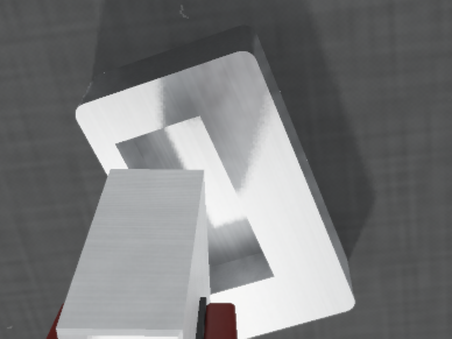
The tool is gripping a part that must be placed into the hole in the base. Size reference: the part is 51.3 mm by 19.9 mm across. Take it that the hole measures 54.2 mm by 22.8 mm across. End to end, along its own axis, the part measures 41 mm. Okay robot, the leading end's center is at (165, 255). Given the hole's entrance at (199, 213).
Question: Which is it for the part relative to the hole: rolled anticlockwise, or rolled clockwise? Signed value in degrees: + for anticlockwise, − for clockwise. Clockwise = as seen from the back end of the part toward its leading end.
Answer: -20

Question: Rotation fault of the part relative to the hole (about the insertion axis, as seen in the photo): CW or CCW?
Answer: CW

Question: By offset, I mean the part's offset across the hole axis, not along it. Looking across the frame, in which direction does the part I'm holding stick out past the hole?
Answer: To the left.

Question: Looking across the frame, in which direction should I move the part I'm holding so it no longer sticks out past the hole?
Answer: To the right.

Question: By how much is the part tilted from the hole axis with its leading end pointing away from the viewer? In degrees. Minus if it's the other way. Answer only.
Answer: -4

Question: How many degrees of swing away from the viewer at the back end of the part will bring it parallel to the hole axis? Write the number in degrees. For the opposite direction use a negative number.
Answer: -4

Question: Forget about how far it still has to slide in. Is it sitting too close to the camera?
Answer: Yes

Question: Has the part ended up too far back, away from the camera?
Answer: No

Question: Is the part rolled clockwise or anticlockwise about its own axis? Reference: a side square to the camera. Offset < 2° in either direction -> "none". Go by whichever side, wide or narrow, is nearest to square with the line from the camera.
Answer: Anticlockwise
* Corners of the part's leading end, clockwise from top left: (114, 169), (201, 170), (209, 329), (135, 328)
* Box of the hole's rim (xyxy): [114, 115, 275, 298]
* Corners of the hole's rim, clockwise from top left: (114, 143), (199, 115), (275, 276), (198, 298)
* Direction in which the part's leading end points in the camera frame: [0.01, -0.47, 0.88]

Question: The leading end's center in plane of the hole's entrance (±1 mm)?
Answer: No
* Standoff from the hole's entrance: 20 mm
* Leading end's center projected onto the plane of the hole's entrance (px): (175, 202)
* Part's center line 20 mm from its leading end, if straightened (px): (153, 324)
